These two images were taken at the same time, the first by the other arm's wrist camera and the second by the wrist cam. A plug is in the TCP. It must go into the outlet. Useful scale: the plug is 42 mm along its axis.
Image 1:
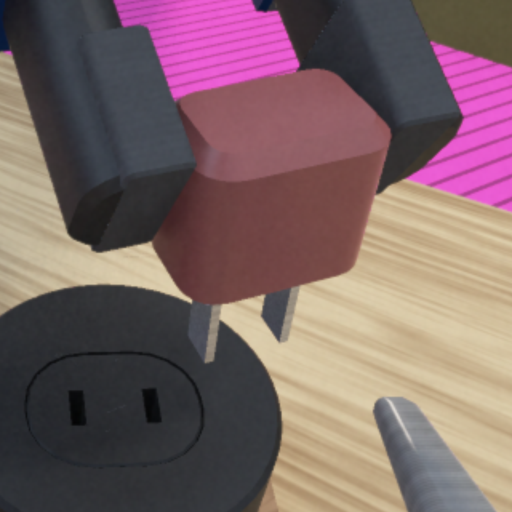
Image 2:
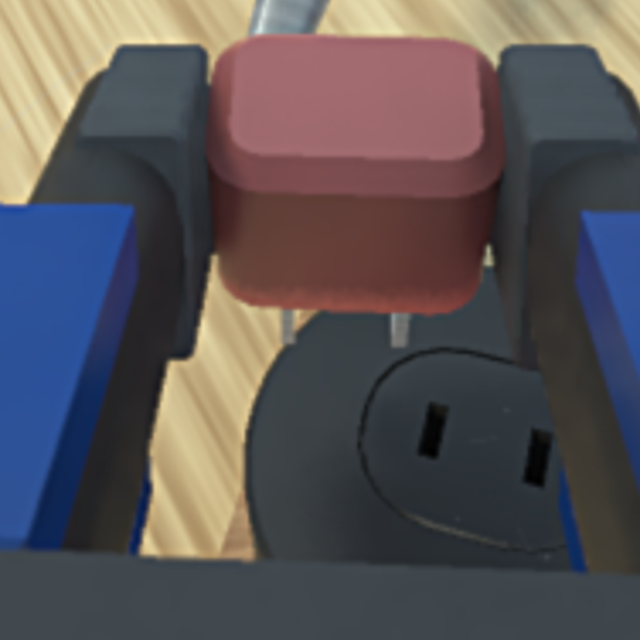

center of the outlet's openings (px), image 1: [114, 406]
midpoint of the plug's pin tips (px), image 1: [237, 339]
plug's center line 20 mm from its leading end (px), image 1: [254, 242]
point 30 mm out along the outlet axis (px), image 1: [131, 281]
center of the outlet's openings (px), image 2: [485, 443]
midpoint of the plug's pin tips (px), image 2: [342, 322]
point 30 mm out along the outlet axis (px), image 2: [504, 306]
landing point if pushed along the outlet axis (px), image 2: [344, 399]
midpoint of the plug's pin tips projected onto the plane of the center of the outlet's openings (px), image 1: [219, 408]
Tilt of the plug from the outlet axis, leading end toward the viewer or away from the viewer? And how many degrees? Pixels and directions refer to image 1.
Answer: 1.5° toward
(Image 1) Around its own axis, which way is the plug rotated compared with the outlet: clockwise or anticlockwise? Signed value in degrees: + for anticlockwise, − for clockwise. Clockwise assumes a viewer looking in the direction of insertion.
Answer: 14.6
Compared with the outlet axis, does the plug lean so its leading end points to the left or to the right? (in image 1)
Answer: right
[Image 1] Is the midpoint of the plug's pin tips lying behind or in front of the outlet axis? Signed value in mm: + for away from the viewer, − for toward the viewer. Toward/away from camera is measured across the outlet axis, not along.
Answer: 4.2
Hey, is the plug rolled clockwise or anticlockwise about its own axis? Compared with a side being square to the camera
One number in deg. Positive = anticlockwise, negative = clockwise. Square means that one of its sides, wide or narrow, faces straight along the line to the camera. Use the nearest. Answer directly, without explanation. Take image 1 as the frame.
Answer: 32.6
